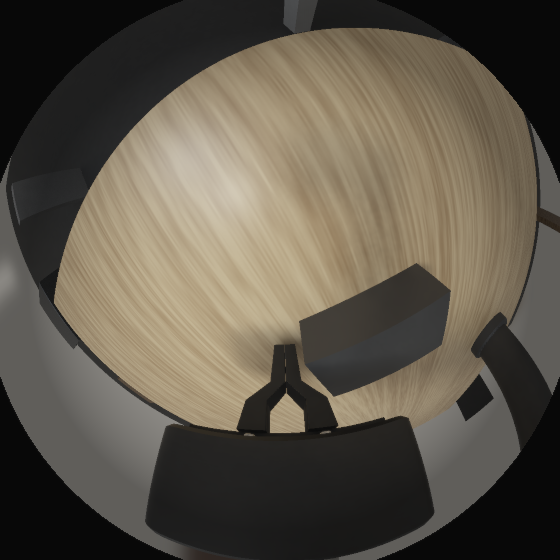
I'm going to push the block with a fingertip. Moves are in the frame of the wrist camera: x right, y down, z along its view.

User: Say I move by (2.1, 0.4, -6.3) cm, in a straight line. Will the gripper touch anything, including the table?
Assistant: Yes.
